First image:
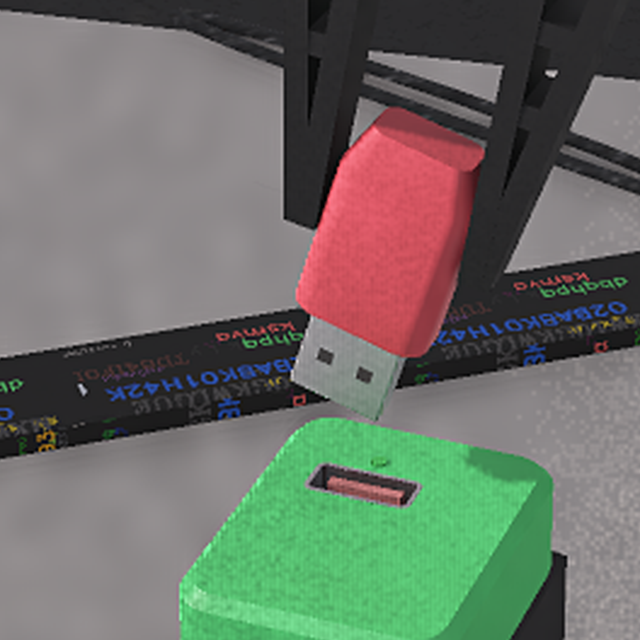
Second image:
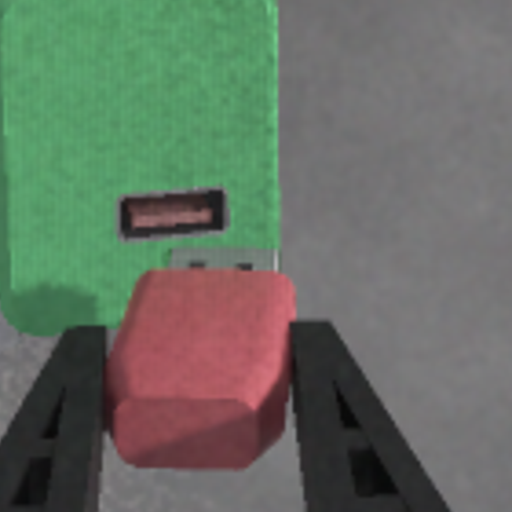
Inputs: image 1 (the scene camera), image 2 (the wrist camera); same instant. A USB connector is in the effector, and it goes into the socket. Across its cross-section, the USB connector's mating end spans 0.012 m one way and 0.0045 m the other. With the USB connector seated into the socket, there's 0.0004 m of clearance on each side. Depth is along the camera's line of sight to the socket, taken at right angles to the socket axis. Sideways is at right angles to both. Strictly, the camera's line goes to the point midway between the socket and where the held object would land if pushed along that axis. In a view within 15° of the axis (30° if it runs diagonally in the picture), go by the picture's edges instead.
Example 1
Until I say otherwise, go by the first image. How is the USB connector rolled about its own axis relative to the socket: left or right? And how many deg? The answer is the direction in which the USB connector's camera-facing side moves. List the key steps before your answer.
Across its tip, its midline runs from (295, 371) to (382, 414)
Matched to the socket, that would run from (295, 371) to (382, 414)
So it's rolled about 0°
So: 0 deg
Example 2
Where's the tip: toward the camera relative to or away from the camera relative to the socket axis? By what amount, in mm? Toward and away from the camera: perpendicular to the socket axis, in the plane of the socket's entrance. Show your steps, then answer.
The first image: tip at (338, 392), socket at (363, 485)
The second image: tip at (225, 264), socket at (172, 214)
Let g be the gap along the axis, d the offset away from the first image's camera, and s the offset to the right in the first image
s ≈ -3.0 mm
In the first image it looks 11.3 mm out along the axis: 0.84 g + 0.55 d = 11.3
In the second image it looks 7.8 mm out along the axis: 0.39 g + 0.92 d - 0.02 s = 7.8
Solving: g = 11.0 mm, d = 3.8 mm
So: 3.8 mm away
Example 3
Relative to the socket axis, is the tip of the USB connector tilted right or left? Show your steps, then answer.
Tip at (338, 392)
30 mm back along its center line: (407, 199)
If it were straight, that would be at (339, 177)
The difference has a component of 68.8 px right
At about 8.44 px/mm, that's 68.8 / 8.44 = 8.2 mm
Its tail end leans asin(8.2 / 30) = 16° that way, so its tip points left
So: left
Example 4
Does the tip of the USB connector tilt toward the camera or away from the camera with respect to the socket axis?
away
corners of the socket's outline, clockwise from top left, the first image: (323, 464), (419, 485), (404, 507), (307, 486)
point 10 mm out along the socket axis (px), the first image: (363, 416)
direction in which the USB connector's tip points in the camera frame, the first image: [-0.28, 0.83, 0.49]
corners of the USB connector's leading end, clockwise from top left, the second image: (173, 245), (277, 247), (277, 283), (174, 281)
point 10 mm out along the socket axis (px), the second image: (187, 244)
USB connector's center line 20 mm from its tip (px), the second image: (207, 341)
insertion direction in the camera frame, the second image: [-0.22, -0.22, 0.95]
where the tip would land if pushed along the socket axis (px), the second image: (207, 230)
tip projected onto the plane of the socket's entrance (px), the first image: (338, 468)
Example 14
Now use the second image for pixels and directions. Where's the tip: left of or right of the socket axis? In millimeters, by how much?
2.8 mm right
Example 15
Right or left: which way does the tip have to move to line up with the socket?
left
